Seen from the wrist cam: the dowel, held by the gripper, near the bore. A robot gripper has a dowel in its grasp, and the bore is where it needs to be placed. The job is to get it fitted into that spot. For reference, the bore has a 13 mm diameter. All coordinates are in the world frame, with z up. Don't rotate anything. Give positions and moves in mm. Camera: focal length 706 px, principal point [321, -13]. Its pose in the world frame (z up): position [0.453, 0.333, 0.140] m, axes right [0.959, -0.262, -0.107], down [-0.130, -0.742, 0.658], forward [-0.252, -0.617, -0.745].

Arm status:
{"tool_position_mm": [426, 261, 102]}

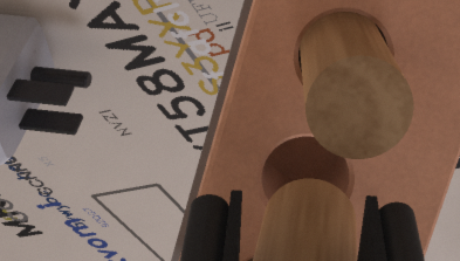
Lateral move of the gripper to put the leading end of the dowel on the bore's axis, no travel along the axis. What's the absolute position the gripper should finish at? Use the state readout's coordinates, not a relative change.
[426, 262, 101]
